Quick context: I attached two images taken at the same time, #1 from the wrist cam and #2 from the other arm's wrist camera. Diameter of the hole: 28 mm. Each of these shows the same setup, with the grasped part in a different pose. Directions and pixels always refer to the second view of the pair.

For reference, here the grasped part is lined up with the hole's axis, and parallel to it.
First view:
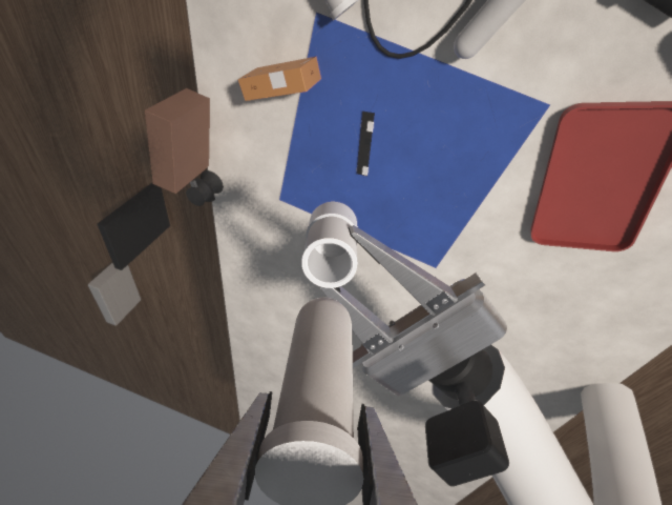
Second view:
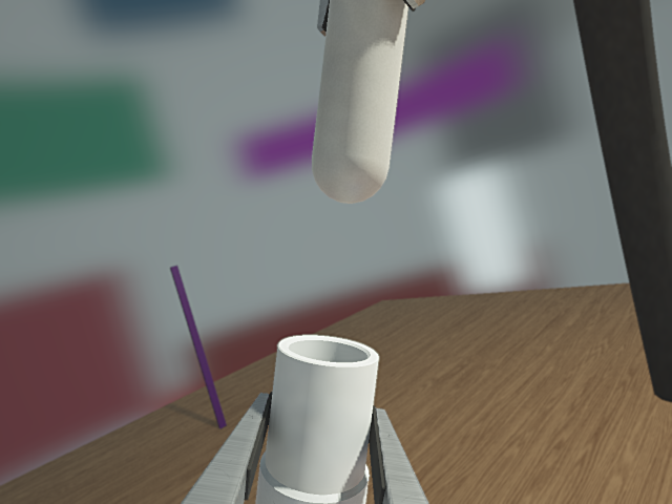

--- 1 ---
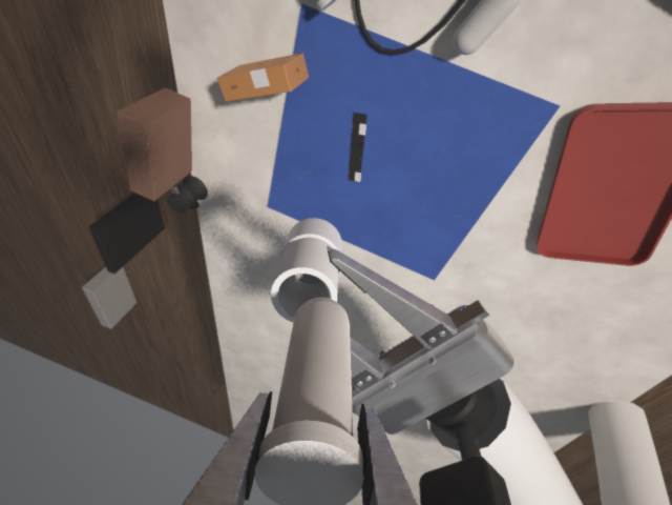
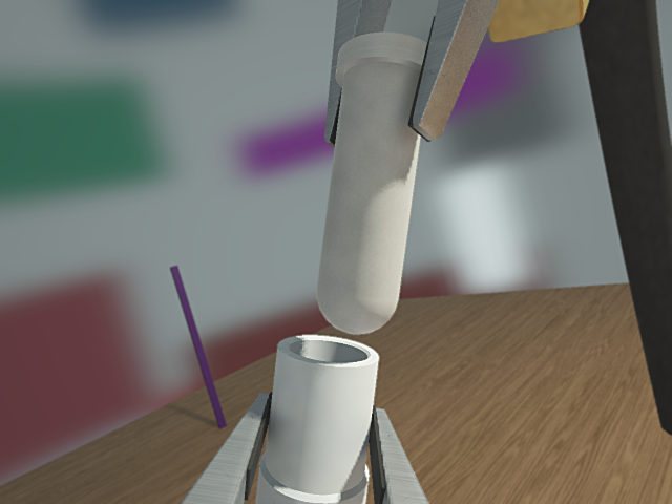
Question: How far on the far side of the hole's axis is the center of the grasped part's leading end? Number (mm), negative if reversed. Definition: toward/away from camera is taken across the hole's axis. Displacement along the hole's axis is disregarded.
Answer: -7.8

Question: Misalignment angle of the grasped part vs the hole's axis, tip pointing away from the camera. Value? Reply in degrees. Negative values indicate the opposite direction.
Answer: 0.4
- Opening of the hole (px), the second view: (328, 348)
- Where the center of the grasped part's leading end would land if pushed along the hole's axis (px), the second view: (349, 357)
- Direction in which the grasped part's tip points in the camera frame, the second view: [-0.13, 0.99, 0.03]
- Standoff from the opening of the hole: 8.6 mm

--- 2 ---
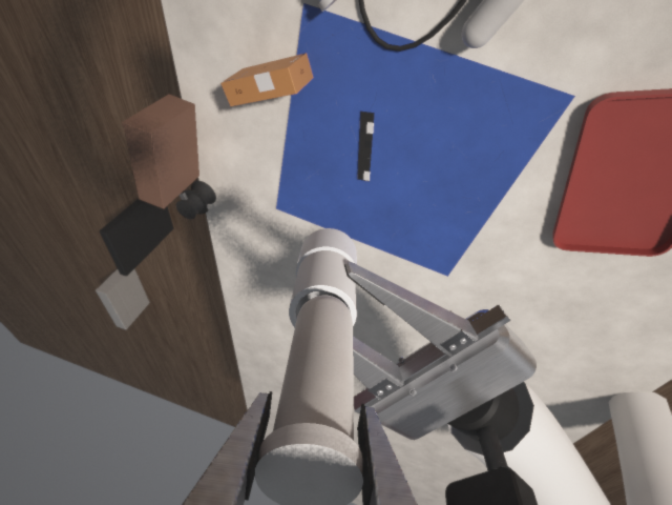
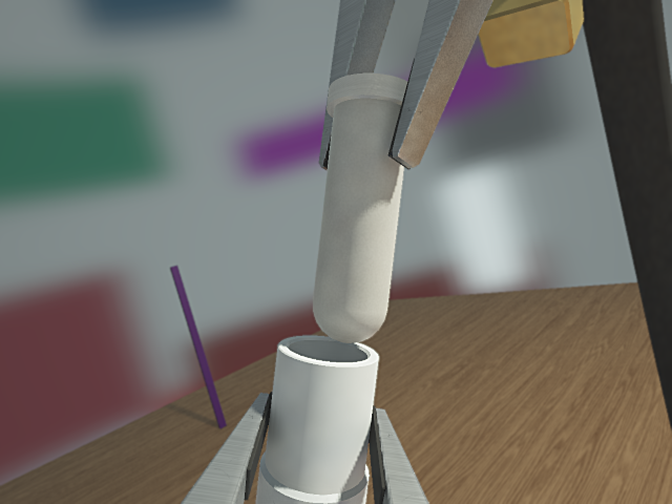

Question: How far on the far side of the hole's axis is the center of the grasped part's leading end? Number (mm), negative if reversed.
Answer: 3.4

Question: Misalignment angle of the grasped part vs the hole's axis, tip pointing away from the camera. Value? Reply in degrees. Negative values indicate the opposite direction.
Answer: -0.2
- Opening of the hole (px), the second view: (328, 348)
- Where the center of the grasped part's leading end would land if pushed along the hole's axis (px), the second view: (344, 348)
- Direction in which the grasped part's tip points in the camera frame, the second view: [-0.11, 0.99, 0.02]
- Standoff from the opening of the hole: 2.5 mm

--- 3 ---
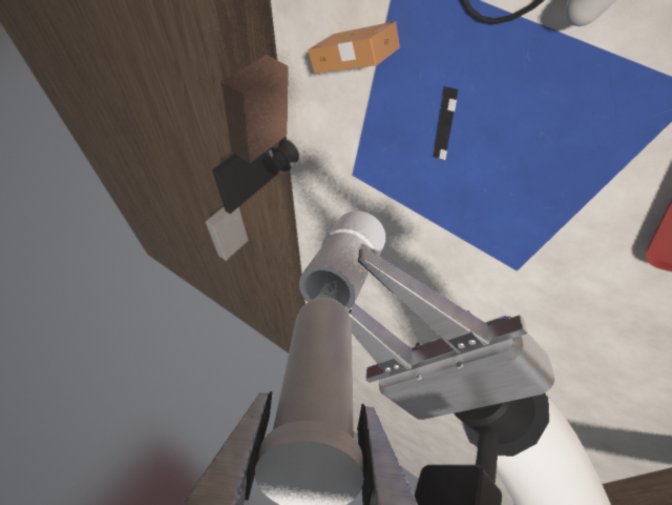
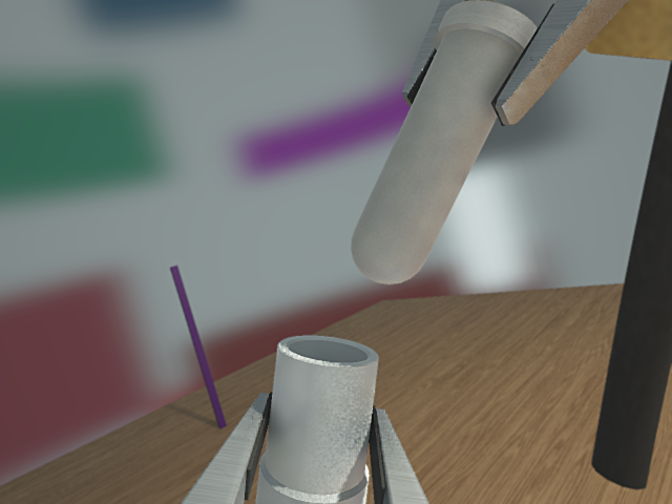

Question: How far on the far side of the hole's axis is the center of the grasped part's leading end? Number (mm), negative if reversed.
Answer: 2.3

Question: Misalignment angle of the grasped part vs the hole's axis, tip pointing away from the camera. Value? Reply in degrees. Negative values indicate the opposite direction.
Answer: 4.7
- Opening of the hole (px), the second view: (328, 348)
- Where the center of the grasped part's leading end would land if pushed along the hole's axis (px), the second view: (364, 351)
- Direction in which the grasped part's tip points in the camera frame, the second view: [-0.41, 0.90, 0.13]
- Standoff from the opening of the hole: 25.8 mm

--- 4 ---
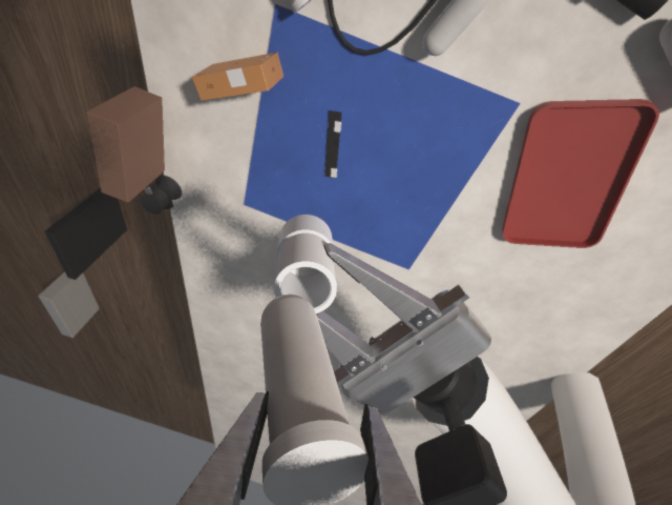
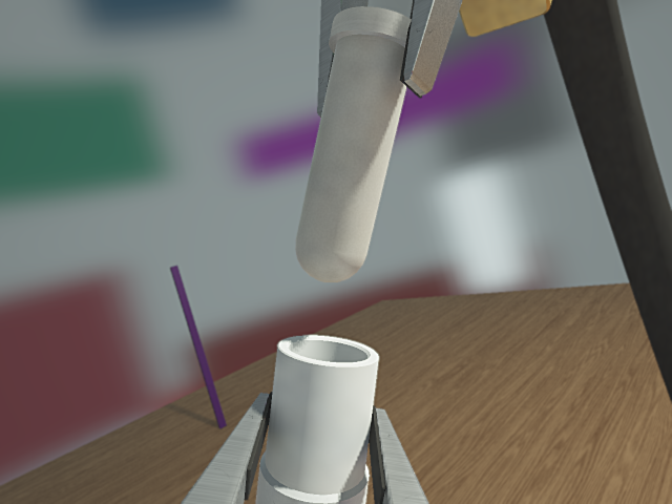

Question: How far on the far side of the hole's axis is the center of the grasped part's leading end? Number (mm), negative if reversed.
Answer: 9.3

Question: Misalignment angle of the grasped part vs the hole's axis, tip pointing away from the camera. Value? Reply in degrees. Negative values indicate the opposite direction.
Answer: 6.6
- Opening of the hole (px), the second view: (328, 348)
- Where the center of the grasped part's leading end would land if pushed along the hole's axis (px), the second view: (316, 340)
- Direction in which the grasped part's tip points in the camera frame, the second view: [-0.21, 0.97, 0.14]
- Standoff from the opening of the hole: 22.7 mm
